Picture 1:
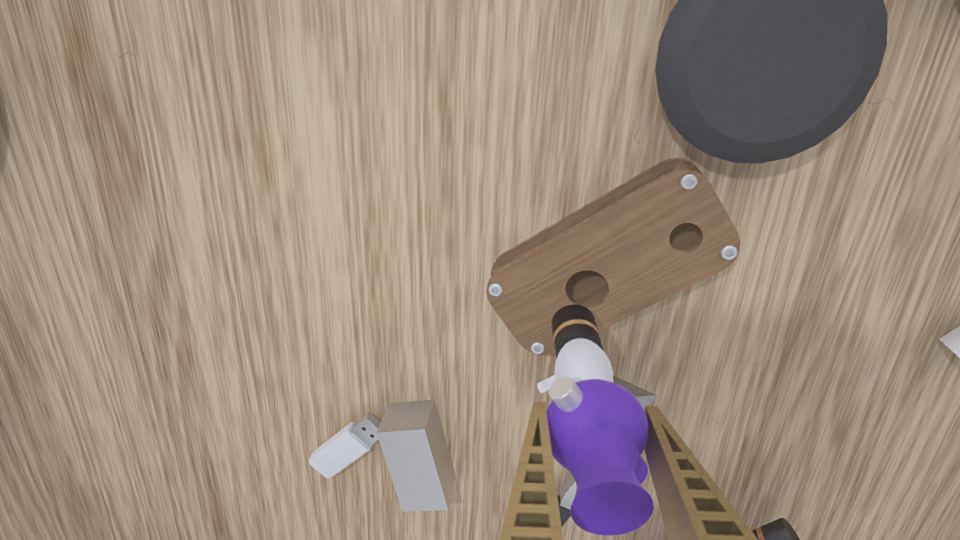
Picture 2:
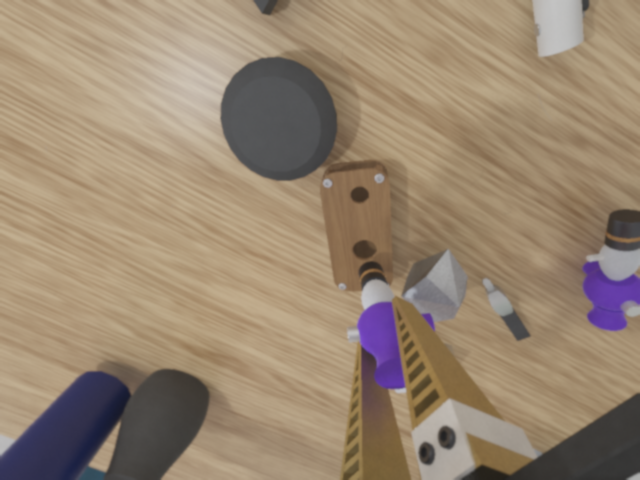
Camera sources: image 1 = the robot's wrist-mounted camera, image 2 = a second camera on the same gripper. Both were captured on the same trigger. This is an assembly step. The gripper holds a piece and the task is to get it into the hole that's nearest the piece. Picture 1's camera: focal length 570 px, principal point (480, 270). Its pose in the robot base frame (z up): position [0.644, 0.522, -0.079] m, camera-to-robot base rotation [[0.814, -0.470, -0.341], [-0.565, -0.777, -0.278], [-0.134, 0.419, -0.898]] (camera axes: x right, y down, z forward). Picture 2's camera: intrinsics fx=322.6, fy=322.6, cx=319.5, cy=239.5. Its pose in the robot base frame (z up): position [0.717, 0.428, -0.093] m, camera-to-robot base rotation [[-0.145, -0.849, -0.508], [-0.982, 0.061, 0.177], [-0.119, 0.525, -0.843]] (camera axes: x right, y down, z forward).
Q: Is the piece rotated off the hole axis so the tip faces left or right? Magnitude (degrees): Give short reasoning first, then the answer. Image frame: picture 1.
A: Tip at (572, 321)
50 mm back along its center line: (594, 426)
If it were straight, that would be at (575, 413)
The difference has a component of 18.9 px right
At about 3.71 px/mm, that's 18.9 / 3.71 = 5.1 mm
Its tail end leans asin(5.1 / 50) = 6° that way, so its tip points left
Final answer: left, 6°

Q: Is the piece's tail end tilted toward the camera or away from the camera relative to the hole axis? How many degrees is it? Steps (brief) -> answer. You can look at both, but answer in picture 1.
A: Tip at (572, 321)
50 mm back along its center line: (594, 426)
If it were straight, that would be at (575, 413)
The difference has a component of 14.9 px away from the camera
At about 2.92 px/mm, that's 14.9 / 2.92 = 5.1 mm
Its tail end leans asin(5.1 / 50) = 6° that way, so its tip points toward the camera
Final answer: away, 6°

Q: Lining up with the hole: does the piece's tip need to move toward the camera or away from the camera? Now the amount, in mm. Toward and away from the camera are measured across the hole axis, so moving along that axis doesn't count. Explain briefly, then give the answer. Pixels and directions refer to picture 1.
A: Picture 1: tip at (572, 321), hole at (586, 289)
Picture 2: tip at (370, 270), hole at (364, 250)
Let g be the gap along the axis, d the offset away from picture 1's camera, and s the offset to the right in picture 1
s ≈ -5.5 mm
In picture 1 it looks 10.8 mm out along the axis: 0.45 g + 0.89 d + 0.03 s = 10.8
In picture 2 it looks 3.6 mm across the axis (right is positive): 0.92 d + 0.4 s = 3.6
Solving: g = 11.9 mm, d = 6.3 mm
Final answer: toward, 6.3 mm
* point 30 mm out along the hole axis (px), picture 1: (590, 332)
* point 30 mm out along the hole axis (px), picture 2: (364, 279)
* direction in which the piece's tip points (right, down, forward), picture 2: [-0.01, -0.48, 0.88]
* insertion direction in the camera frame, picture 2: [0.12, -0.52, 0.84]
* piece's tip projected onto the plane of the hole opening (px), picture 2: (370, 260)
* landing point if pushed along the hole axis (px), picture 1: (572, 305)

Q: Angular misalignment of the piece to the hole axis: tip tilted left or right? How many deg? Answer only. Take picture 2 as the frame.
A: left, 8°

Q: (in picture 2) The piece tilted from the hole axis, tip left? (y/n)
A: yes

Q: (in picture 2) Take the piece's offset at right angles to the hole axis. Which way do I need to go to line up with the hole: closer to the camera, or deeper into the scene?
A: Closer to the camera.
